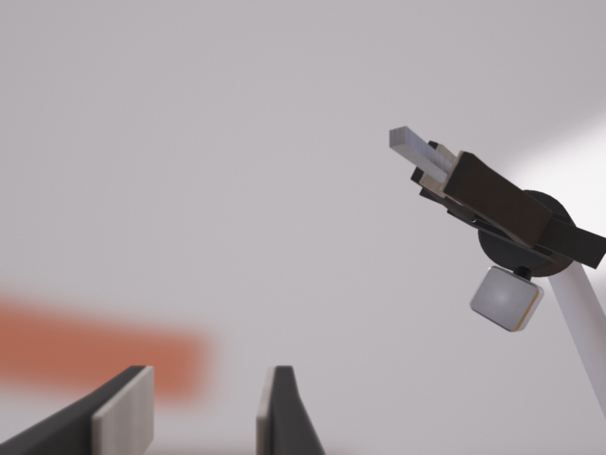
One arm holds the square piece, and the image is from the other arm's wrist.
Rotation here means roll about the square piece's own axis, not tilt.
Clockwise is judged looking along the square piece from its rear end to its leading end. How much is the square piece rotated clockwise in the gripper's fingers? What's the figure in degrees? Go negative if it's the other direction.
+29.7

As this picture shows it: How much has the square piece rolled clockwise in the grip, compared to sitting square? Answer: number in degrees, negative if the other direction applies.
-29.7

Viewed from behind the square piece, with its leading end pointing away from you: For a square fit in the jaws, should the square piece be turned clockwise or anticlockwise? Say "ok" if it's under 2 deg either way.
anticlockwise
